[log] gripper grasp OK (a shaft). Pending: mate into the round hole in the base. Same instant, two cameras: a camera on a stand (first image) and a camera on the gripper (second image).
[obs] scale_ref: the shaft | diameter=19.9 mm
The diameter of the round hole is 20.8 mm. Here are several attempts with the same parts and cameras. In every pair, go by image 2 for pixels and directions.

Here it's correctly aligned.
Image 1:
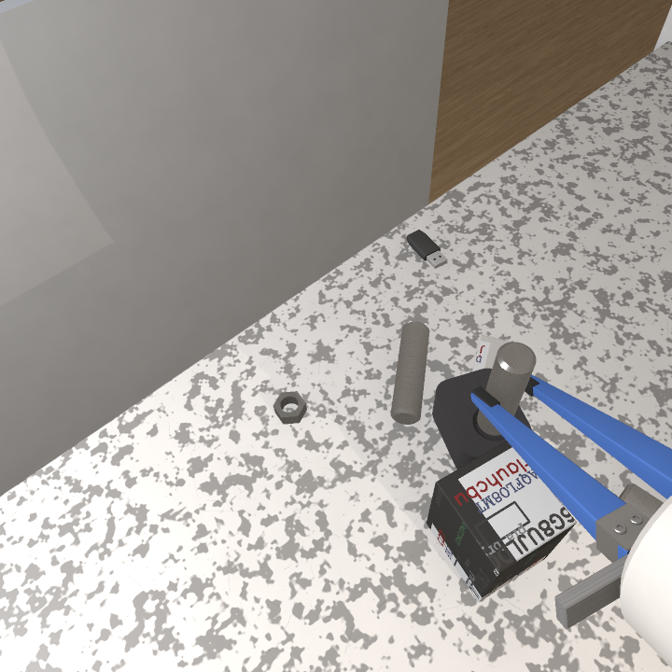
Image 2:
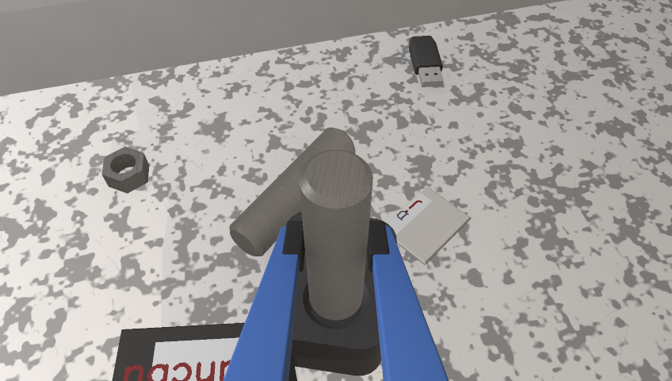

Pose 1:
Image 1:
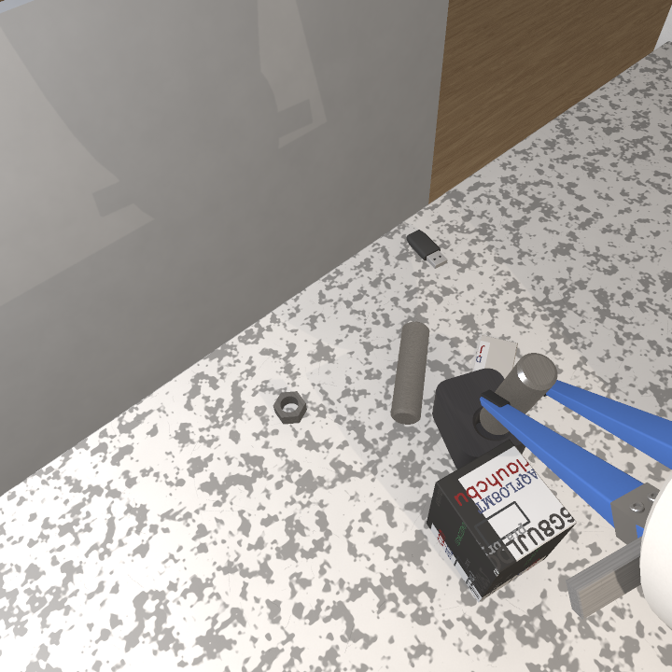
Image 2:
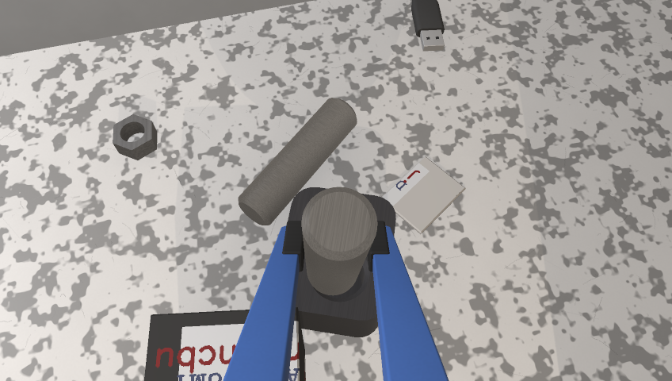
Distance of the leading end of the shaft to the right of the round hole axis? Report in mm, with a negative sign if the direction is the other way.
-2.8
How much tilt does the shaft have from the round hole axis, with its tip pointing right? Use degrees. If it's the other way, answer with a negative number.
-1
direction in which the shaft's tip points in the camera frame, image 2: [-0.03, 0.31, 0.95]

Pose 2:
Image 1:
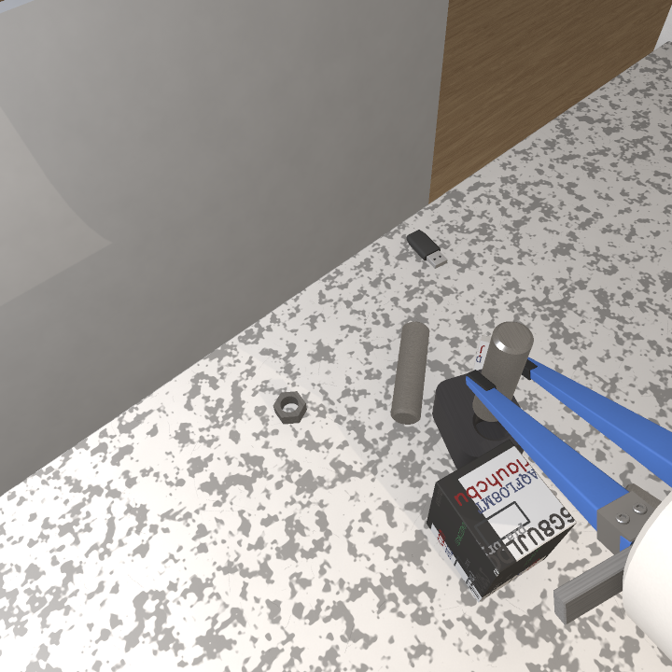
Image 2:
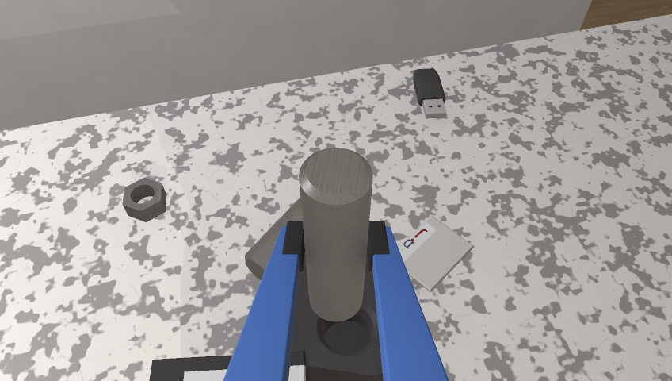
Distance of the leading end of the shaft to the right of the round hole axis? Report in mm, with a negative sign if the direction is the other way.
-4.8
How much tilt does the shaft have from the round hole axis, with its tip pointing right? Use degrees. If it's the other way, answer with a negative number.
0
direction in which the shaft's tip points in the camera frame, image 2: [0.00, 0.61, 0.79]

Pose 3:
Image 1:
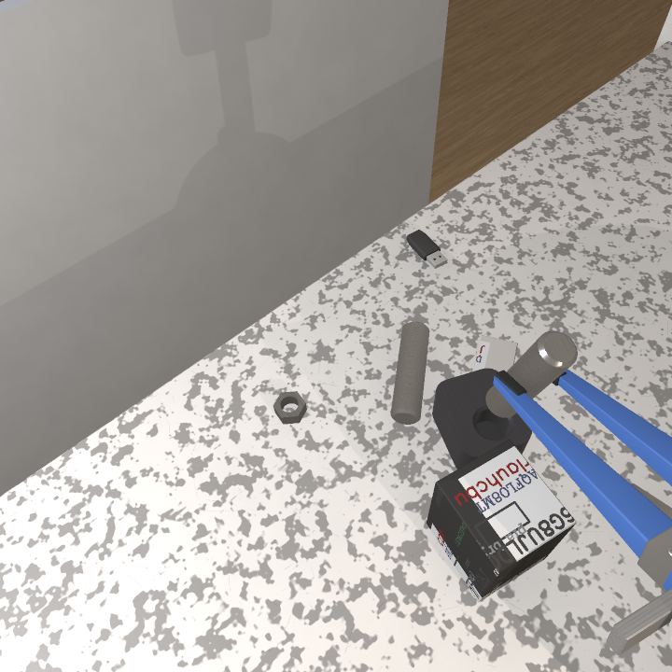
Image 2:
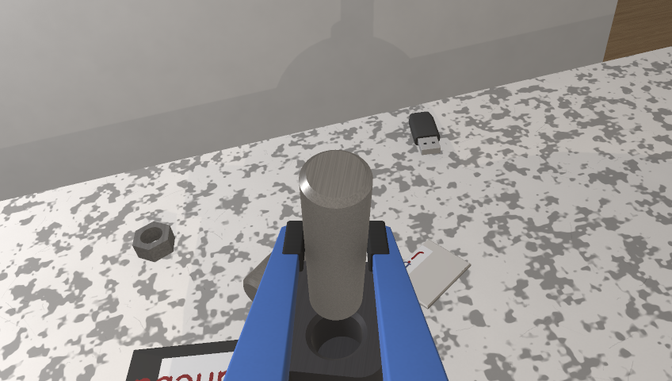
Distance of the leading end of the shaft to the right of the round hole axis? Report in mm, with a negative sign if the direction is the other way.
2.1
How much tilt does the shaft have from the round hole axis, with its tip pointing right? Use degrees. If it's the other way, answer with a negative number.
-4
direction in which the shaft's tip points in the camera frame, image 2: [0.00, 0.60, 0.80]

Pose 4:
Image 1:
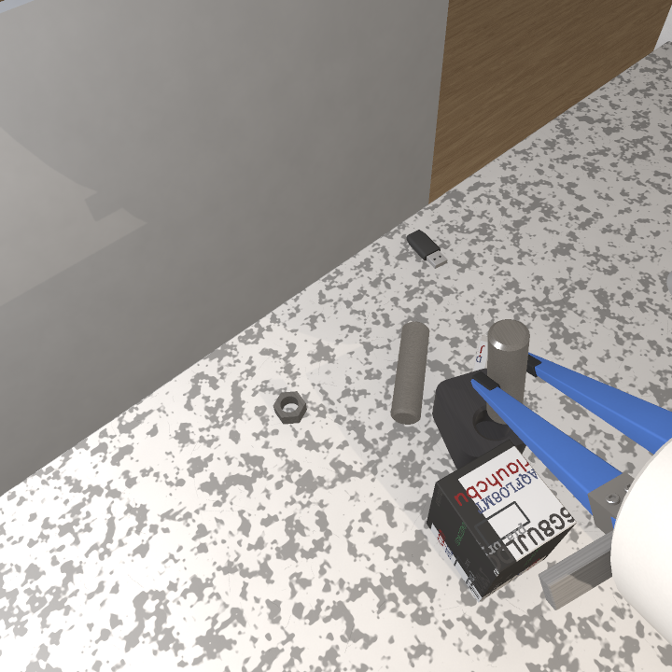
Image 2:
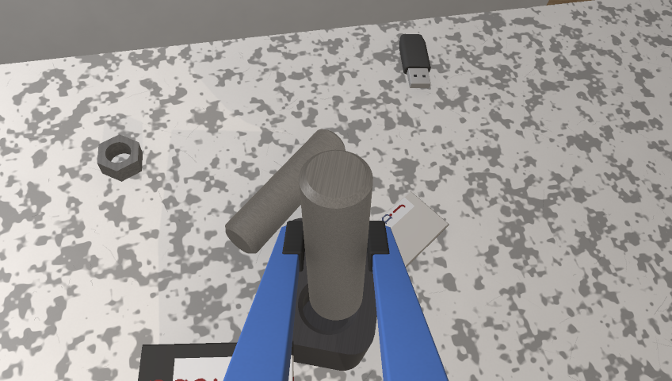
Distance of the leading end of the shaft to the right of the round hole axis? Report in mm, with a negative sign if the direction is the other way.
2.1
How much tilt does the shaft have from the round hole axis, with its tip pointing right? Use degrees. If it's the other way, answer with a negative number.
7
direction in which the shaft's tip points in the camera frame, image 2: [0.00, 0.60, 0.80]
